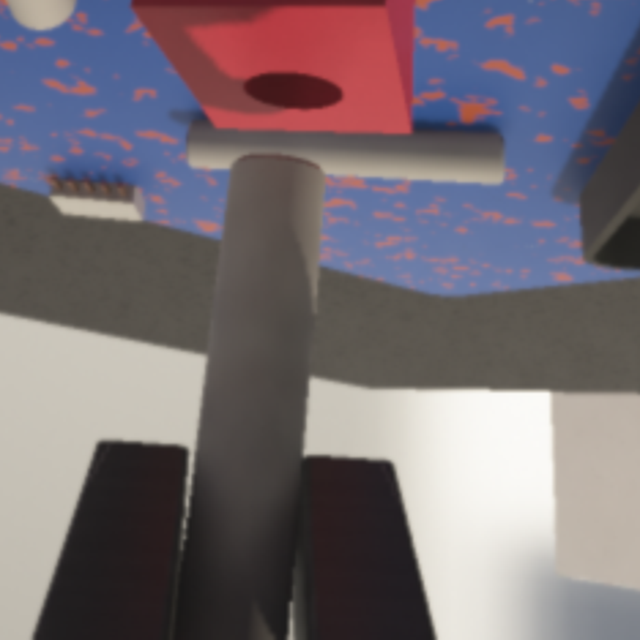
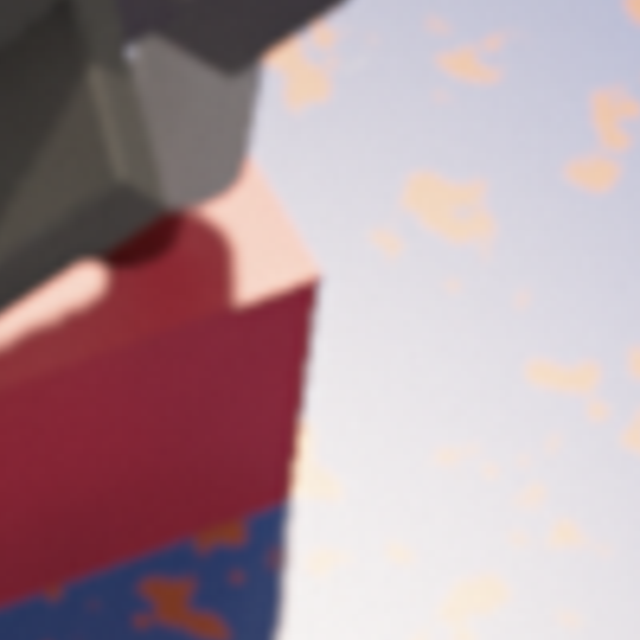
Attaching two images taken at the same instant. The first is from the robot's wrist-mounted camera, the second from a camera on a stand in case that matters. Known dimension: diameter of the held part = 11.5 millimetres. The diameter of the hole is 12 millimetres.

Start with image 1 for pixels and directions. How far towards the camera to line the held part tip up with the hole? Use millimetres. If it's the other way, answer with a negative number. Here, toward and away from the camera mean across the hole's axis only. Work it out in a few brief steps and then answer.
Image 1: tip at (278, 165), hole at (293, 91)
Image 2: tip at (180, 160), hole at (115, 214)
Let g be the gap along the axis, d the offset away from image 1's camera, and s the offset to the right in image 1
s ≈ -0.9 mm
In image 1 it looks 9.0 mm out along the axis: 0.93 g + 0.36 d = 9.0
In image 2 it looks 5.2 mm across the axis (right is positive): 0.95 d - 0.3 s = 5.2
Solving: g = 7.7 mm, d = 5.2 mm
=> 5.2

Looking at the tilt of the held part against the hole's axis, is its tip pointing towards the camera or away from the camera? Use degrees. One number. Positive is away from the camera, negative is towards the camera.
-2
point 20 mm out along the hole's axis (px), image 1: (277, 261)
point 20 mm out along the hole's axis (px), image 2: (128, 73)
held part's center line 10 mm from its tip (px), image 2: (192, 89)
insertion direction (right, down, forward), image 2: [-0.02, 0.60, 0.80]
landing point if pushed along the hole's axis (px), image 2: (175, 213)
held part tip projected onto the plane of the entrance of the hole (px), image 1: (284, 106)
